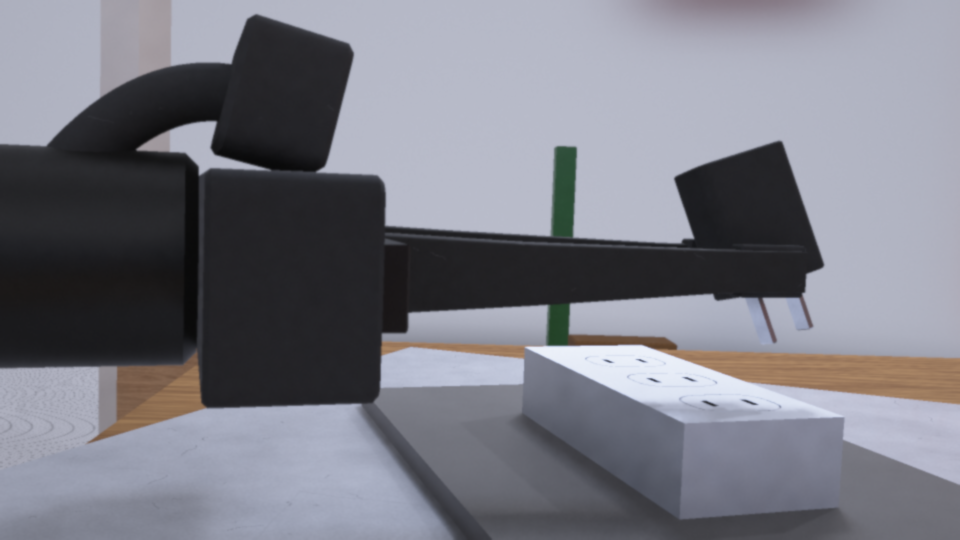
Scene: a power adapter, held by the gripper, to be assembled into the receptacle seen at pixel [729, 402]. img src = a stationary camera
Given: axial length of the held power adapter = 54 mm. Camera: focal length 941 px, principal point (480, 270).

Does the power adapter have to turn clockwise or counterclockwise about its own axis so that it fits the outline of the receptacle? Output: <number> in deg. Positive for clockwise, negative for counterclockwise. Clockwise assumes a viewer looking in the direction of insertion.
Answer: 0

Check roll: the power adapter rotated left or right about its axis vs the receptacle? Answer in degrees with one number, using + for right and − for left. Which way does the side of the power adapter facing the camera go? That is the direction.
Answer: 0

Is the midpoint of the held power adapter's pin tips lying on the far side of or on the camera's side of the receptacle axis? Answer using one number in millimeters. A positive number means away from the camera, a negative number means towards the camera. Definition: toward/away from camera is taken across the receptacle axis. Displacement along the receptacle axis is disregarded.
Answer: +11.2

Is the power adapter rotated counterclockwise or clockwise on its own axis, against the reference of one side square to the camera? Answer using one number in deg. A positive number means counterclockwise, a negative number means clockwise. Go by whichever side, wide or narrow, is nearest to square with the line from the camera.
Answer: +33

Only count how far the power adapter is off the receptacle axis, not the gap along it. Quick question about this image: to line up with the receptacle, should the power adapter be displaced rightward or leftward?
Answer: It should be displaced leftward.

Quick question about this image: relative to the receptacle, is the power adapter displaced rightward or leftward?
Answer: It's displaced rightward.

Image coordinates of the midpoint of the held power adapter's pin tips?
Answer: (787, 336)

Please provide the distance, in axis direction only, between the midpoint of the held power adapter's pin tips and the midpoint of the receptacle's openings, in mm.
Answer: 18.5

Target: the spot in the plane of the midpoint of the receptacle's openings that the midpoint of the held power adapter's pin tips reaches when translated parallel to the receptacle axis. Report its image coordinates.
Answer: (783, 400)
